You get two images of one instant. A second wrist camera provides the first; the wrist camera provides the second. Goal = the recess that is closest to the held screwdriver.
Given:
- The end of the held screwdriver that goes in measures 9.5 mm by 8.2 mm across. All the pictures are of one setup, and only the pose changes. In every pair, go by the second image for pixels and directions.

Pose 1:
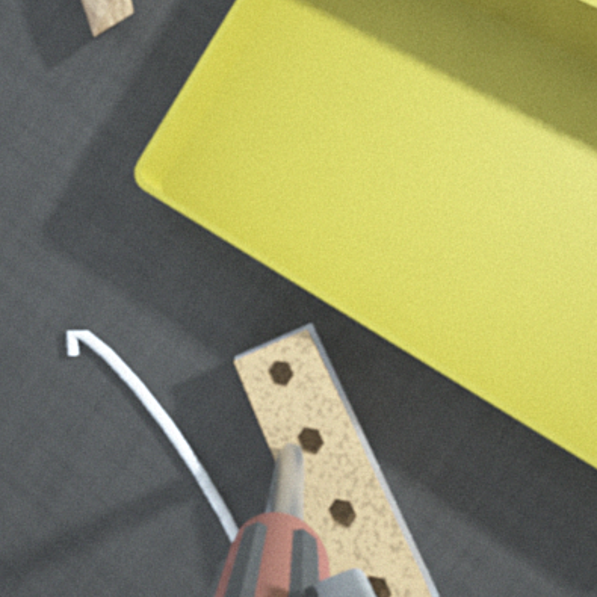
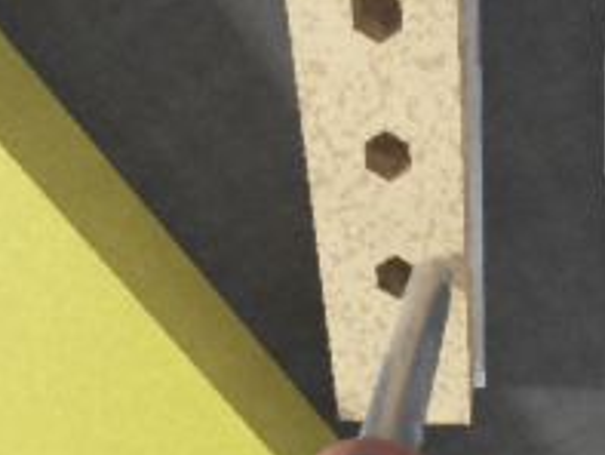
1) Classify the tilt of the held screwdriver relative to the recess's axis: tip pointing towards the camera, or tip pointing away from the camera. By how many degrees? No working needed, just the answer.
Away, 4°
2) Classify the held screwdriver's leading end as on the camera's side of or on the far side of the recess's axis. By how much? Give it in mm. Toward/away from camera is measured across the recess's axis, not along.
Camera's side, 4 mm
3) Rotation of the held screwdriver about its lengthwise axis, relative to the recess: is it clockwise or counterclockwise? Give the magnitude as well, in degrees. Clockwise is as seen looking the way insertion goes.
Clockwise, 6°
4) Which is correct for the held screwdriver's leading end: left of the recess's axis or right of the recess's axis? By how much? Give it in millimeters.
Right, 7 mm

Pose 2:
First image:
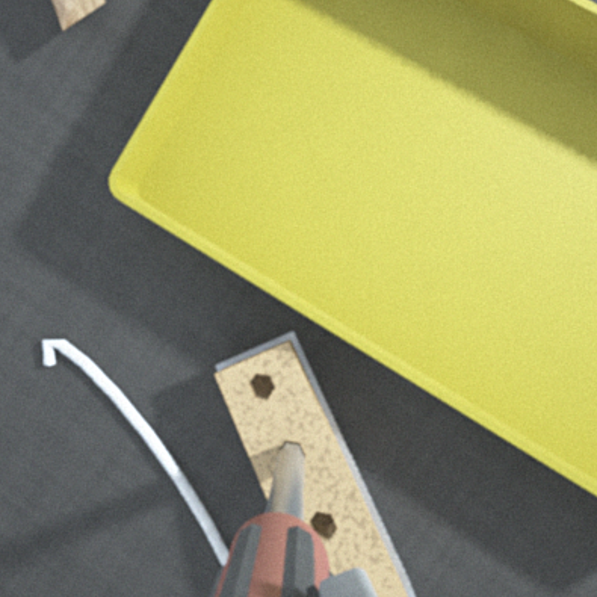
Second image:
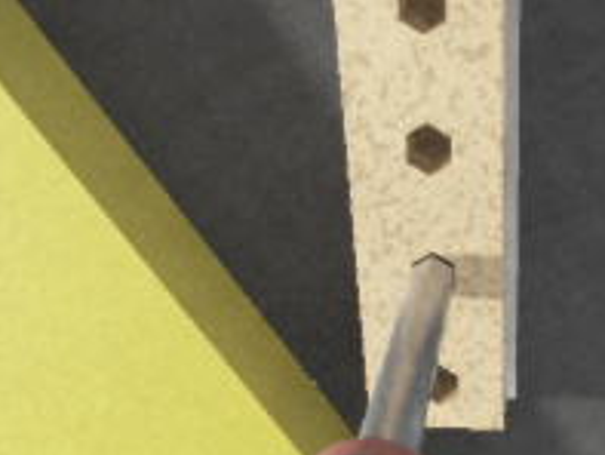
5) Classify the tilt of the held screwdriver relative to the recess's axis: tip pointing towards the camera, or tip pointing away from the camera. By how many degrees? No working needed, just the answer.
0°
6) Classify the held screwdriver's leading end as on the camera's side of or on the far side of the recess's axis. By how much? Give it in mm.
0 mm
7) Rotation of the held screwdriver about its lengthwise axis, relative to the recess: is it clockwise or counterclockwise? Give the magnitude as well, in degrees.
0°
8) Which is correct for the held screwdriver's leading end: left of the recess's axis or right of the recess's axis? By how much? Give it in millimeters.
0 mm
